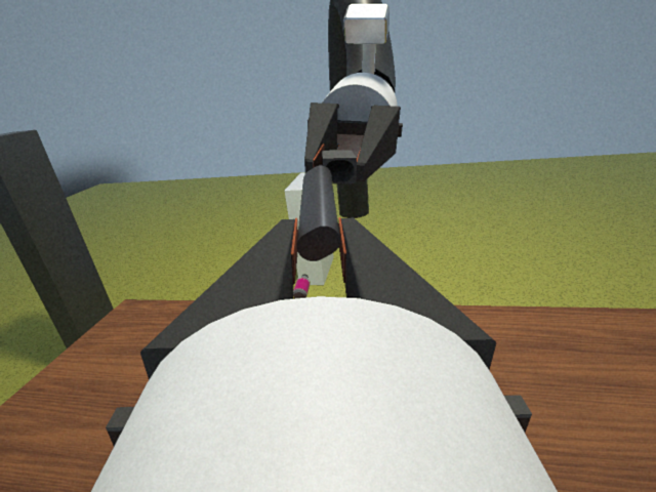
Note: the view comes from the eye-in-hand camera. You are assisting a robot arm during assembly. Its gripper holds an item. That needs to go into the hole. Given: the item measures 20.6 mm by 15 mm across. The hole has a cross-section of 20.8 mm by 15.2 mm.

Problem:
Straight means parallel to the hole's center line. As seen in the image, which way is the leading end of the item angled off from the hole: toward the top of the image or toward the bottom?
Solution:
top

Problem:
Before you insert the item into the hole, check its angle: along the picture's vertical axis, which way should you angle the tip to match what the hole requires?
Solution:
Down

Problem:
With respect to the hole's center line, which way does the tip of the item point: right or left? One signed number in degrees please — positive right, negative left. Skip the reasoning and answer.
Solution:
-1

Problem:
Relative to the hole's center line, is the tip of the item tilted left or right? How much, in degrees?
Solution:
1 deg left

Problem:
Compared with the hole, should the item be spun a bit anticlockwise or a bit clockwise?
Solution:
clockwise

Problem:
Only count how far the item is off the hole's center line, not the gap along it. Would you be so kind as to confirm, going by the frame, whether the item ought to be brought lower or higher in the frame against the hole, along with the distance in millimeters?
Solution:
Higher, 5 mm

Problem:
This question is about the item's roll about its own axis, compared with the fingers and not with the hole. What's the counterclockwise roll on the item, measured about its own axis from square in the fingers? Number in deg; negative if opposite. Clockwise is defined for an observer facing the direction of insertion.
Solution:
31
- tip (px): [317, 178]
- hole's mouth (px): [339, 171]
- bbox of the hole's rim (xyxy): [325, 159, 354, 182]

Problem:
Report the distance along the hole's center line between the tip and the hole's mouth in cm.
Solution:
Can't tell exactly from nearly end-on: probably 0 to 2 cm. A look from the side would help.
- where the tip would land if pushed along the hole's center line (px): [317, 178]
